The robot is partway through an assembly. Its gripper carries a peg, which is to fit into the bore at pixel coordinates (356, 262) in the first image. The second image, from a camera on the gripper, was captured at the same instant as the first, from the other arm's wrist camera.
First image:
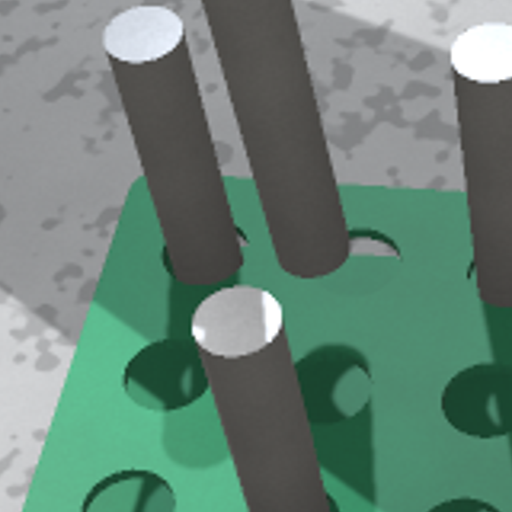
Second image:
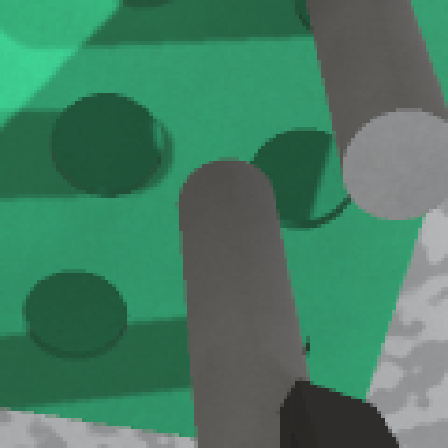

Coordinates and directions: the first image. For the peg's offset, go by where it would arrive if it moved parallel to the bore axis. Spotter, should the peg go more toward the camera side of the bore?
No
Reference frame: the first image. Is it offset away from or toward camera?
Toward
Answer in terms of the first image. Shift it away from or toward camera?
Away
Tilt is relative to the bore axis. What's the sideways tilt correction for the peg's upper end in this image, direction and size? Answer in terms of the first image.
Right, 2°
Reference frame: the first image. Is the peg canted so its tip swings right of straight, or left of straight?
Right
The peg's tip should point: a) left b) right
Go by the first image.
a
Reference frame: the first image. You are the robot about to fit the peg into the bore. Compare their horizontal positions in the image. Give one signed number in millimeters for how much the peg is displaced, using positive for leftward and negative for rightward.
+6 mm
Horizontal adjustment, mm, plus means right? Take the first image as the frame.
6 mm
